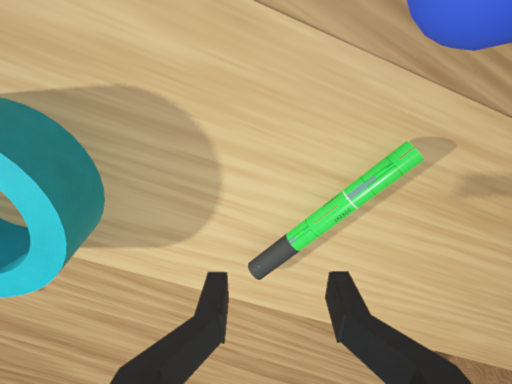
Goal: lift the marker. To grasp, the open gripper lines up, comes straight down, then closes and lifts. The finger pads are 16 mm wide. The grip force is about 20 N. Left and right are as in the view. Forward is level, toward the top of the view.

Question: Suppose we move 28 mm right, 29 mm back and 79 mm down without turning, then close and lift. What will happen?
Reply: It's held firmly, and lifts cleanly.
